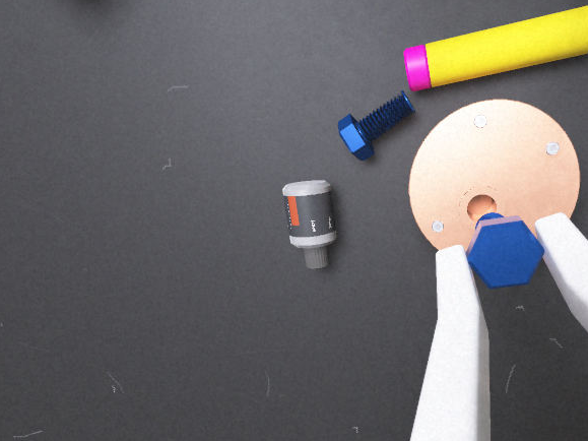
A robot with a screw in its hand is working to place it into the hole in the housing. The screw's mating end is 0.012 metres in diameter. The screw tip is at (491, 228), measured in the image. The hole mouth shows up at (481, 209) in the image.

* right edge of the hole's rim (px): (496, 209)
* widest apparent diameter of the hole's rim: 30 px
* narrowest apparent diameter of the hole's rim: 28 px
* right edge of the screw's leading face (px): (508, 228)
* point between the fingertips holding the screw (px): (502, 250)
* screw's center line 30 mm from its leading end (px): (503, 252)
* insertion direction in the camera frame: [0.12, -0.31, 0.94]
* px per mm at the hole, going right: 2.4
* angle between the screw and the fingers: 20 degrees
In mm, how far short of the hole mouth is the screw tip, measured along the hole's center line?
Hard to tell from nearly end-on: about 20 to 39 mm. A look from the side would settle it.
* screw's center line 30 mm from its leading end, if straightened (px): (503, 252)
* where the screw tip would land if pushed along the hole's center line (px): (482, 210)
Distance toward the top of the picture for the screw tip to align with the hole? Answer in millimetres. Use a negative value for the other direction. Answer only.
0.6
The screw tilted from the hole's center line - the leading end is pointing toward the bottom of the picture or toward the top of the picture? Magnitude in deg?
0 degrees
